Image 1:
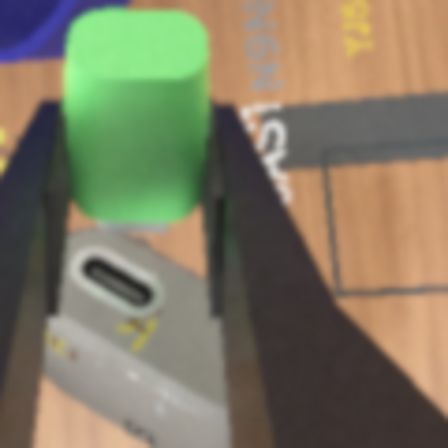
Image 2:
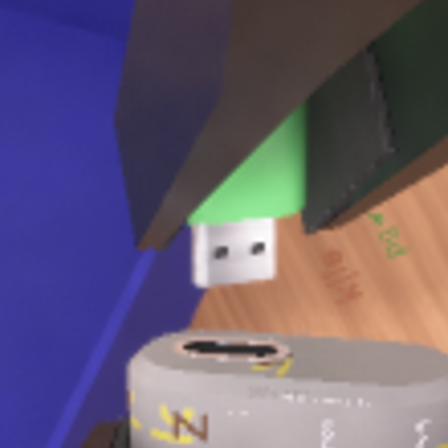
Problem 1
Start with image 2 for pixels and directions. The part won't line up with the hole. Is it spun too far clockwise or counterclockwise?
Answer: It's spun 32° too far counterclockwise.
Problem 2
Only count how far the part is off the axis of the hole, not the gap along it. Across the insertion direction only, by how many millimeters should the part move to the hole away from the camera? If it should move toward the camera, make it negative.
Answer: -4.5 mm
